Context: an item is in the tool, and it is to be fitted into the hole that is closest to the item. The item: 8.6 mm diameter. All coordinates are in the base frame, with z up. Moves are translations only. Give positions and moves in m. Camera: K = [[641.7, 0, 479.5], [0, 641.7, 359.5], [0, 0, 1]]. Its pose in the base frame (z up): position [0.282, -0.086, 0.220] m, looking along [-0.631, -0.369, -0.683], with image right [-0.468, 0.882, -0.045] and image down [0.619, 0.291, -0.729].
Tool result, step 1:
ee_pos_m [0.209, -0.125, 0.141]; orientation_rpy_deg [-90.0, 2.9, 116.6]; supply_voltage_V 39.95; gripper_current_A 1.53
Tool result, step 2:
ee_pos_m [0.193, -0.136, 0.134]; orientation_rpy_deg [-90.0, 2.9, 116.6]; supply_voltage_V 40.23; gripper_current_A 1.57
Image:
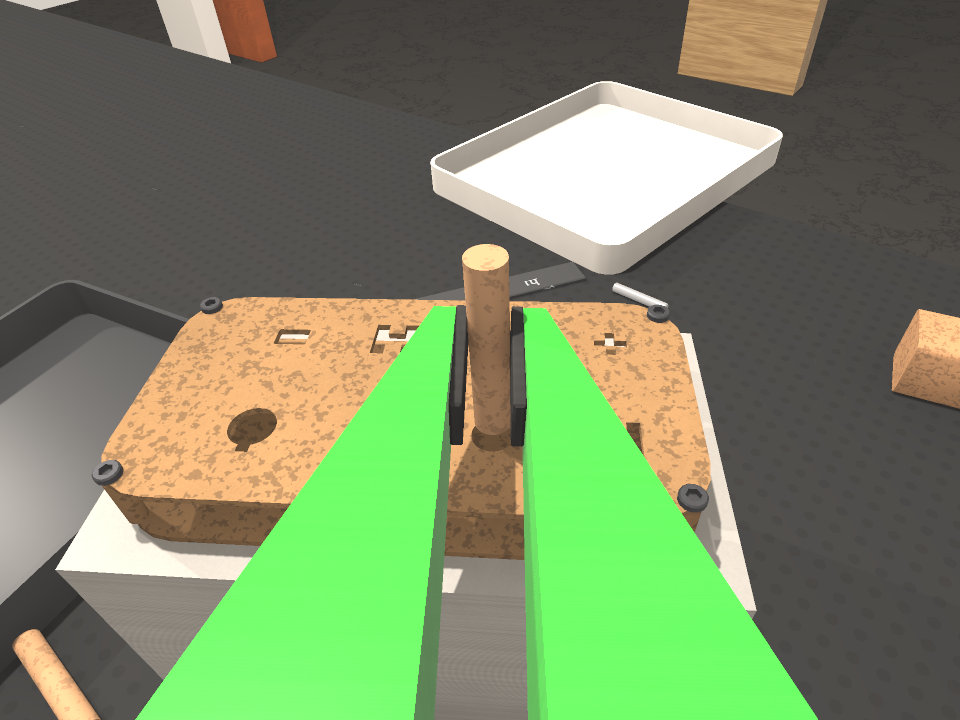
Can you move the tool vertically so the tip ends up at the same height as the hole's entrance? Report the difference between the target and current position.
[0.000, 0.000, -0.004]
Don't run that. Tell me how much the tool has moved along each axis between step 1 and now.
[-0.016, -0.011, -0.007]
